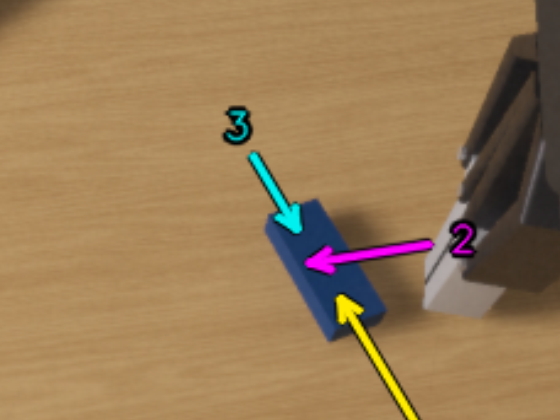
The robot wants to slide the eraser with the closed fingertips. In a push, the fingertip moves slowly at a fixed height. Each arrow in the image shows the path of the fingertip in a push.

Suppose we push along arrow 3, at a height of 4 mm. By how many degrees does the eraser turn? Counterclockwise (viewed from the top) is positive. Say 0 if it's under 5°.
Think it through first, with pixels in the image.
The push goes from [253, 156] to [296, 228].
In the image, it goes mostly down.
The center of mass is at [322, 268].
The push's line passes through the center of mass.
Pushing down, through the center of mass, slides it with almost no turn.
Answer: 0
